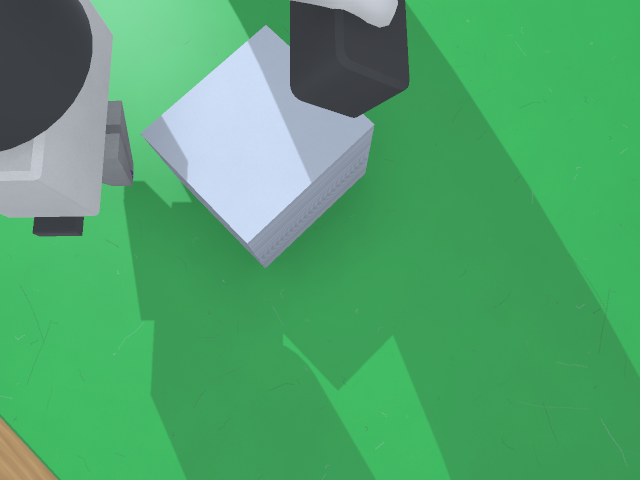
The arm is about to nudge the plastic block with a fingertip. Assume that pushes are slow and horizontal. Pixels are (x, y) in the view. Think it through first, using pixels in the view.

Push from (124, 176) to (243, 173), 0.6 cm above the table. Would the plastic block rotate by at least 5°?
Center of mass: (265, 155)
The line of the push goes through the center of mass.
That leaves almost no lever to turn it.
Answer: No
